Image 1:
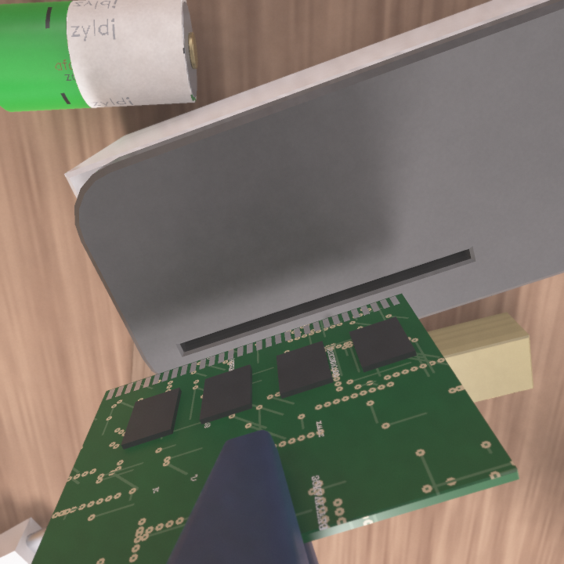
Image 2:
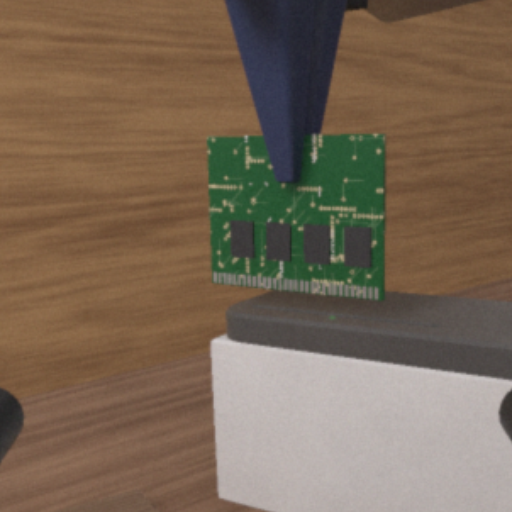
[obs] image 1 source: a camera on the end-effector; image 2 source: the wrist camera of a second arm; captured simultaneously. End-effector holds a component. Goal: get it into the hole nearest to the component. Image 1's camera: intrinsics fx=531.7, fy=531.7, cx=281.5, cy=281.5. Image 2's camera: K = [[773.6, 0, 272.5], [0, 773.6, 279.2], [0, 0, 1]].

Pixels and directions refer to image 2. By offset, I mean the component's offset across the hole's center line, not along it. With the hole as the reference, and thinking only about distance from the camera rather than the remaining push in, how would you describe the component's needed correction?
Closer to the camera

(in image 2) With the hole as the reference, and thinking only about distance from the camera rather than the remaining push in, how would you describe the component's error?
Further from the camera than the target

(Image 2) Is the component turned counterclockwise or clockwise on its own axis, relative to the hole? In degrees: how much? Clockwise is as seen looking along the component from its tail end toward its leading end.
0°

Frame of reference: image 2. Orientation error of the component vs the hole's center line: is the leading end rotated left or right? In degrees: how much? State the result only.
1° left
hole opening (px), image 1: [322, 303]
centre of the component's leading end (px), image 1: [252, 345]
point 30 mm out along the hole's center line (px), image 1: [345, 384]
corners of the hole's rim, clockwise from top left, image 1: [181, 344], [467, 250], [470, 260], [185, 353]
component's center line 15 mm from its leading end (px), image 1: [252, 387]
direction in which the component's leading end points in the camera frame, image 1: [-0.06, -0.38, 0.92]
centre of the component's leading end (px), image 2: [292, 291]
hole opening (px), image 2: [339, 315]
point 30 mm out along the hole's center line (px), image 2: [337, 220]
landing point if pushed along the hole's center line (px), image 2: [293, 311]
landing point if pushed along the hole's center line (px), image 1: [252, 330]

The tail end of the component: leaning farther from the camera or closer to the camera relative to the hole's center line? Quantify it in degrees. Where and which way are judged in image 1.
1° closer
